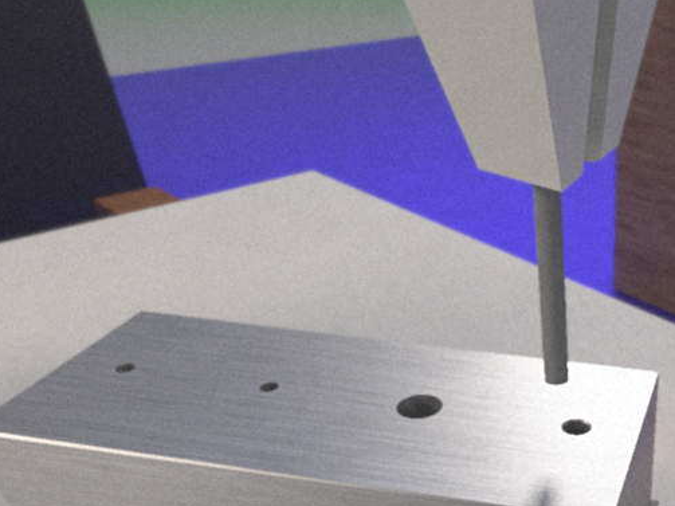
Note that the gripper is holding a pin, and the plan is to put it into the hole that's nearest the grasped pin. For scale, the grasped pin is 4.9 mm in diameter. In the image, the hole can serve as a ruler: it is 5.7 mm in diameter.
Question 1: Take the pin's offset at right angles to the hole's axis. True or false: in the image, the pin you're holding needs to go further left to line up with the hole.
False

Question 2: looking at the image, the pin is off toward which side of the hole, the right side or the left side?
the left side

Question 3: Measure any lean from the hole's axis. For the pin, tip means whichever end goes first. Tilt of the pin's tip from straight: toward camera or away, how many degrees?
Toward, 8°

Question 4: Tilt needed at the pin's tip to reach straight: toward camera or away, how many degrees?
Away, 8°

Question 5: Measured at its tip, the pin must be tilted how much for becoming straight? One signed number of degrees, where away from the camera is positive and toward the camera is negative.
+8°
